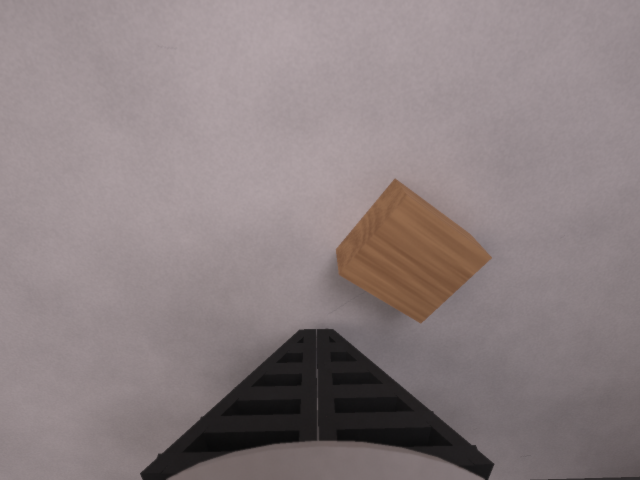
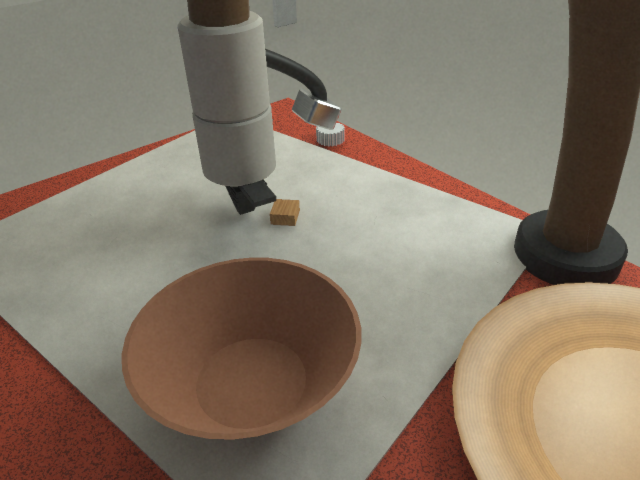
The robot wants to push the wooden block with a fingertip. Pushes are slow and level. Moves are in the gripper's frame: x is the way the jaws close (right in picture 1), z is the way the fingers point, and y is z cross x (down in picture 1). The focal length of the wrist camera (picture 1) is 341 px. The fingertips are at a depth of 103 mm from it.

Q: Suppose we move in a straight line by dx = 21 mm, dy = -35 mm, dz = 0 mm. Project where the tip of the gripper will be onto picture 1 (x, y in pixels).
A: [395, 244]

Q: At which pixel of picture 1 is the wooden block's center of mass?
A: [408, 253]

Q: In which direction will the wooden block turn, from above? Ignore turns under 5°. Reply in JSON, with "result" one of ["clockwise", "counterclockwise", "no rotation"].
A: {"result": "clockwise"}

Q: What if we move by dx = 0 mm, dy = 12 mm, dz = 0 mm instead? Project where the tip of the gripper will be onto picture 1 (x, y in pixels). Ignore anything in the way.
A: [317, 375]
